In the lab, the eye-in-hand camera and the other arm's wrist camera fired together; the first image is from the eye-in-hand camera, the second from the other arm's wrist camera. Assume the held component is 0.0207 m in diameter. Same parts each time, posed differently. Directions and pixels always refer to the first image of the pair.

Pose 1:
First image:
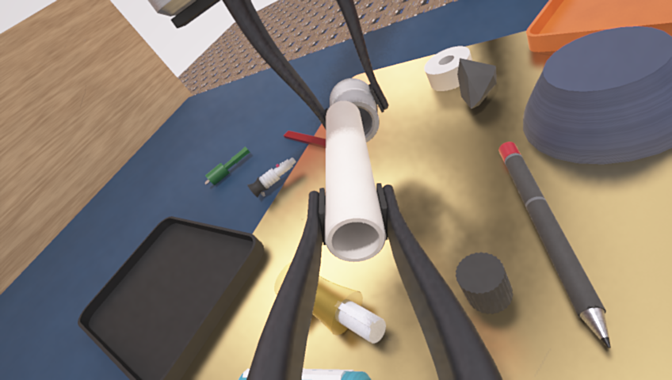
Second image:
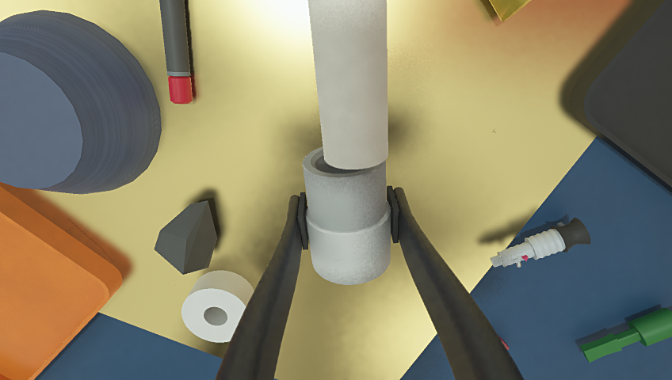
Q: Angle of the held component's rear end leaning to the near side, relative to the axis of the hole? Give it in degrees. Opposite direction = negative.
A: 0

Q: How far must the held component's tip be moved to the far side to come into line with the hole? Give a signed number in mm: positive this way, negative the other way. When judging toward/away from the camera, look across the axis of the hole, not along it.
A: 7.7

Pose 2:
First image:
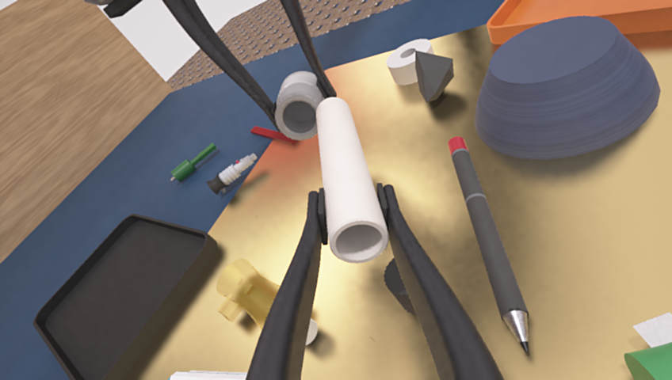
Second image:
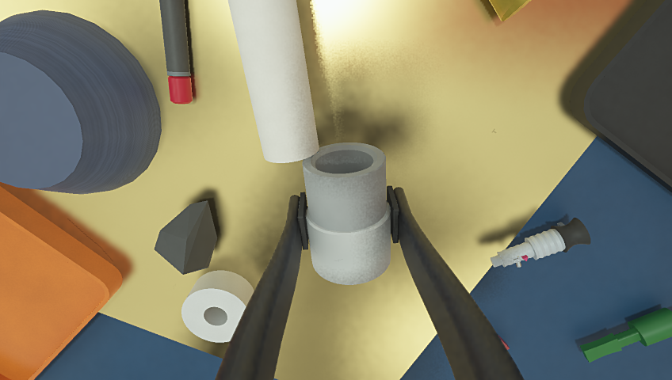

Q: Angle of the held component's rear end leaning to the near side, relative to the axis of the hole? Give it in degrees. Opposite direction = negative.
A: -1

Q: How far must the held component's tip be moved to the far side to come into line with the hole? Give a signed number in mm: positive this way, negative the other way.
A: 4.7

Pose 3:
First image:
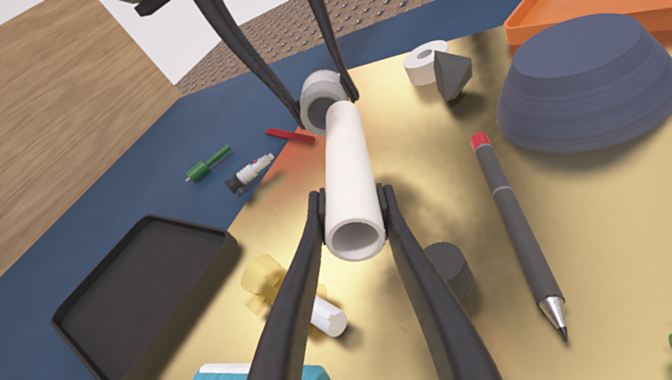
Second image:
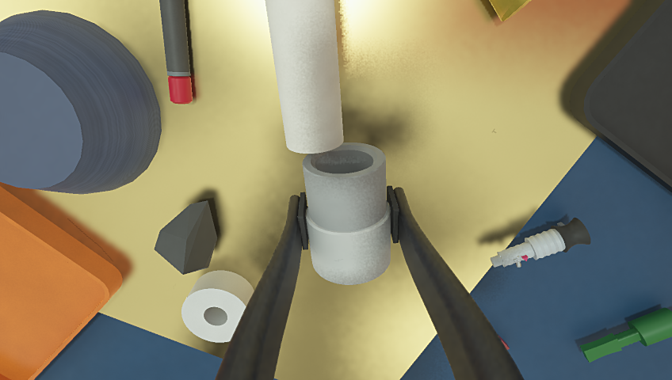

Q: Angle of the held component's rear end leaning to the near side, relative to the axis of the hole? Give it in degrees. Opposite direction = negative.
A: -1

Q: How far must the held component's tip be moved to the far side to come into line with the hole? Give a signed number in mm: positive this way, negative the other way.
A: -0.5

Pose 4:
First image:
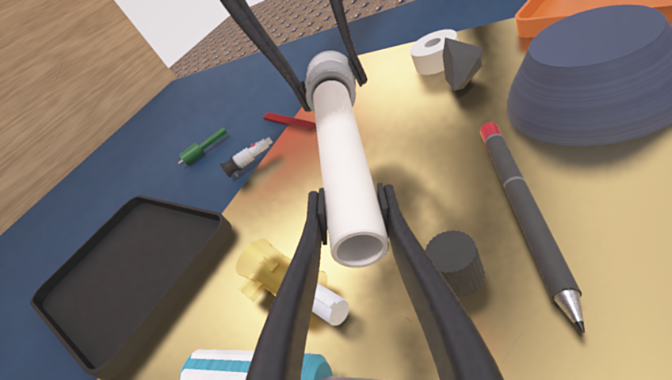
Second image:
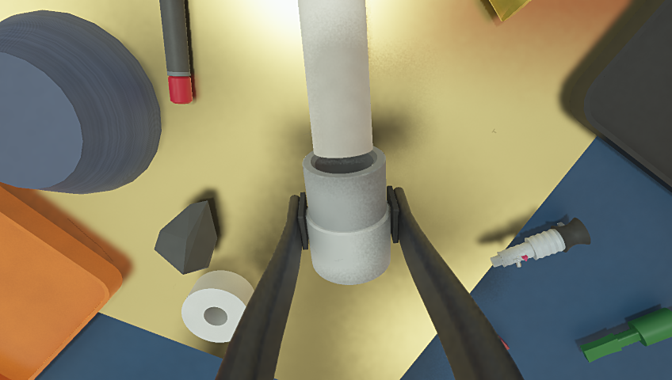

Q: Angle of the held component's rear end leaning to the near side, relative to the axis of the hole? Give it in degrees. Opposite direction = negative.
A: -9

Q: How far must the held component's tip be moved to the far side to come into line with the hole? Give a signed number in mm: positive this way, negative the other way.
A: 0.1
